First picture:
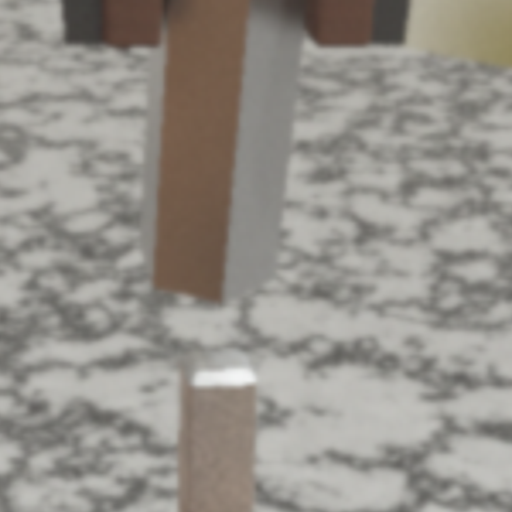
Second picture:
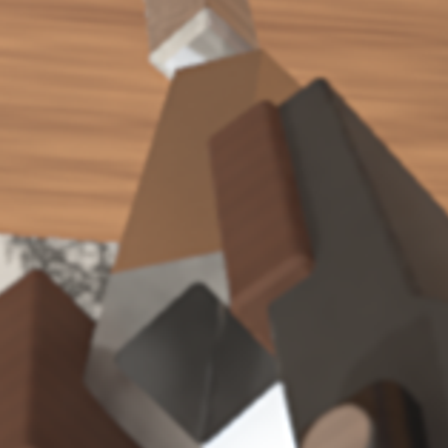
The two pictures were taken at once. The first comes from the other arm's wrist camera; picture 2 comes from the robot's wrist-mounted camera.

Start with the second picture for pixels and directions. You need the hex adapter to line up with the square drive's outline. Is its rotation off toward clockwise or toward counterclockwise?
It's off toward counterclockwise.
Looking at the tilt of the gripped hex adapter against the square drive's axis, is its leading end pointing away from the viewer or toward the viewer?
Away
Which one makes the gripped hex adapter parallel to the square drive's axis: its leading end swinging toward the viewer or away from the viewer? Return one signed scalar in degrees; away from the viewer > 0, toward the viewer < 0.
-11
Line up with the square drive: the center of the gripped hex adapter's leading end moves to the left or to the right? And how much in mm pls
Left, 2.4 mm
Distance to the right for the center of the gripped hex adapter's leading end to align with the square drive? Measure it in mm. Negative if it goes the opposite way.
-2.4
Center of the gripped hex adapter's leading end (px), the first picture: (206, 264)
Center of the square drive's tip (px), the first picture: (218, 361)
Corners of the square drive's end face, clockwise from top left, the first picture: (185, 351), (241, 348), (252, 371), (194, 374)
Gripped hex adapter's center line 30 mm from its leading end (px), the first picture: (223, 57)
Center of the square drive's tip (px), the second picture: (206, 64)
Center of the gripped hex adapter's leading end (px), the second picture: (240, 131)
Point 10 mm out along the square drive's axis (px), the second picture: (214, 112)
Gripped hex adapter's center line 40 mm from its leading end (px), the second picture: (206, 333)
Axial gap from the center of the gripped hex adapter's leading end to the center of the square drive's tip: 13.2 mm
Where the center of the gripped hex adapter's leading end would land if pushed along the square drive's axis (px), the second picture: (228, 66)
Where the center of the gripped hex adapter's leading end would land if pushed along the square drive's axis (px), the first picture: (204, 355)
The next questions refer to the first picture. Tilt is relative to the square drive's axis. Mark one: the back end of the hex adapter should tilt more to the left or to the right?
left
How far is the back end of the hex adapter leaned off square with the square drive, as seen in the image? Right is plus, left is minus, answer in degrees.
3°
